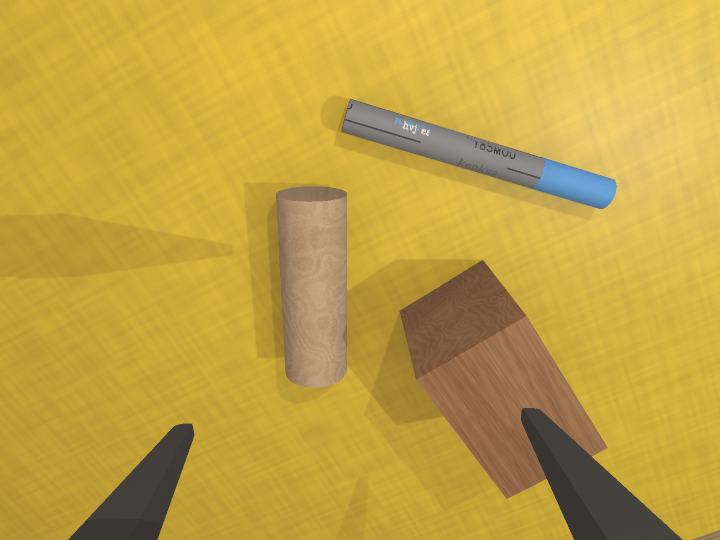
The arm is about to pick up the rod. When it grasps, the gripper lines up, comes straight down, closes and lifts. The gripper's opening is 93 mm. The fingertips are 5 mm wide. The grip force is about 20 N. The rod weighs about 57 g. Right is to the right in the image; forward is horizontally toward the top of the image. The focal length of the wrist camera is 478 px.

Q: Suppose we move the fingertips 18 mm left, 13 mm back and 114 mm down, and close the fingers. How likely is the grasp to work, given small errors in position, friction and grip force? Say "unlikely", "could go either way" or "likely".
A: could go either way

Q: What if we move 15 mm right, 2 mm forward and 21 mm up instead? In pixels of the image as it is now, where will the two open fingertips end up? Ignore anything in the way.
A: [228, 479] and [610, 461]

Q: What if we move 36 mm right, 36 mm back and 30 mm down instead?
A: [329, 452] and [578, 440]

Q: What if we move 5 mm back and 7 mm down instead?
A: [202, 426] and [510, 412]

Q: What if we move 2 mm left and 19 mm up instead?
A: [164, 480] and [540, 462]

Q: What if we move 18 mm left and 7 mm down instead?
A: [137, 414] and [453, 400]

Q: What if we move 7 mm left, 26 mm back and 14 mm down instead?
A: [193, 464] and [476, 451]

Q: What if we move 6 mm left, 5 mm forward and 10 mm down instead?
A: [182, 391] and [493, 377]

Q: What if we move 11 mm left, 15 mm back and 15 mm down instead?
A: [178, 435] and [465, 421]
